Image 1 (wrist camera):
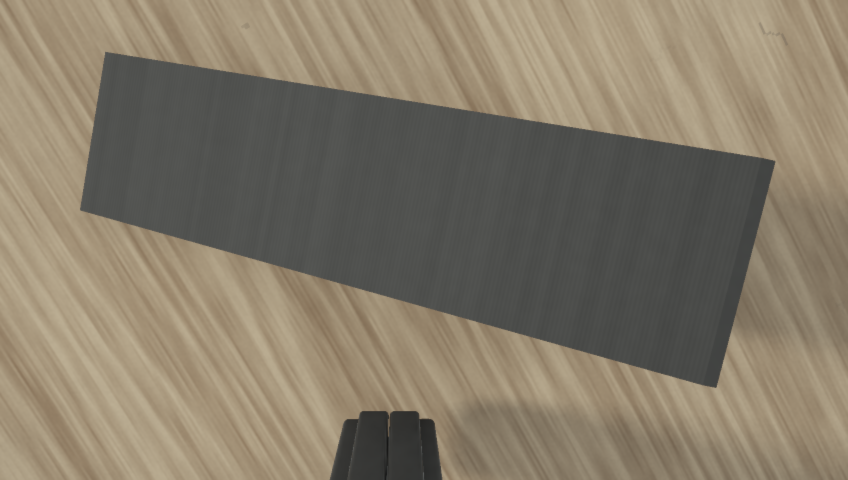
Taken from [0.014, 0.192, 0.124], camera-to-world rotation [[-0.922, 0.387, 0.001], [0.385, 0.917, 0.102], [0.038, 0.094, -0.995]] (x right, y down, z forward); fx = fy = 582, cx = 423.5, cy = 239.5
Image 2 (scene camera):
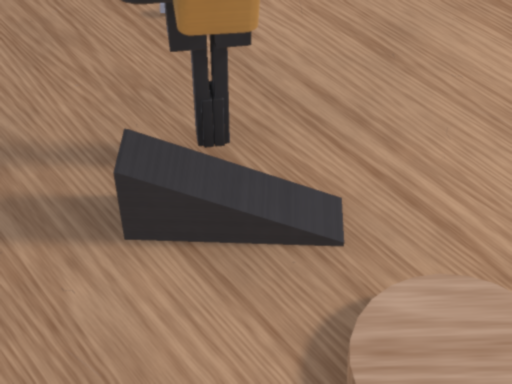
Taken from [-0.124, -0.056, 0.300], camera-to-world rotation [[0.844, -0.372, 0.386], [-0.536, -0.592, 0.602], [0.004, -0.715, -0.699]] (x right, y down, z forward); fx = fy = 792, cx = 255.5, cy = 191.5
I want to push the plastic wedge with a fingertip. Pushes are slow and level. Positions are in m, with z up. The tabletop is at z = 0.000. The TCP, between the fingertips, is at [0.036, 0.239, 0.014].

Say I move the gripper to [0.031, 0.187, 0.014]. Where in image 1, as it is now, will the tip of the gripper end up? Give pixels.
[303, 193]

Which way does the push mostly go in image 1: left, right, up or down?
up

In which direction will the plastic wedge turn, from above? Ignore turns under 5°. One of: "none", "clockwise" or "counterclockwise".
clockwise

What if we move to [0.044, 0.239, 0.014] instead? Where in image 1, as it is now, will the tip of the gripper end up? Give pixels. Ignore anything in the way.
[352, 468]

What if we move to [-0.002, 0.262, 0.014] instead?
[611, 476]
